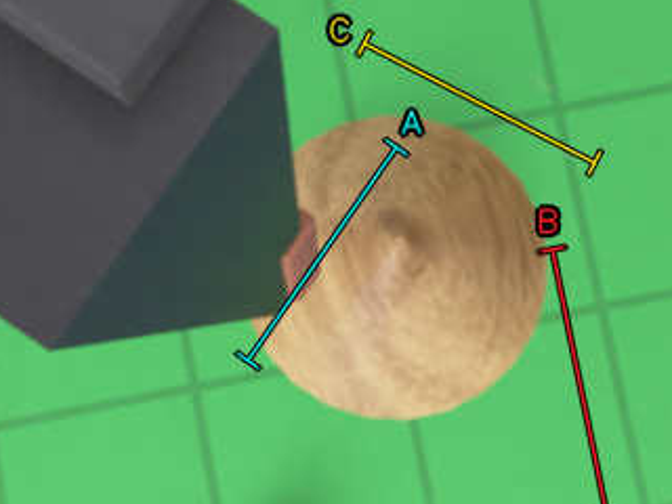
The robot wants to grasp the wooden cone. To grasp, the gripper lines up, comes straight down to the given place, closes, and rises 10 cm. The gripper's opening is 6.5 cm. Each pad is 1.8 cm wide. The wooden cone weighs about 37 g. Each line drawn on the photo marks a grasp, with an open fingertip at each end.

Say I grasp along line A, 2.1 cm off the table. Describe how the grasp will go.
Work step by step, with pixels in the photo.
Open fingertips: [247, 360] and [396, 147]
Way in: clear.
The fingers overlap it by 1.0 cm from their tips.
They meet a corner or a slope.
That's too steep for friction to hold.
Answer: It slips out of the fingers as they lift.
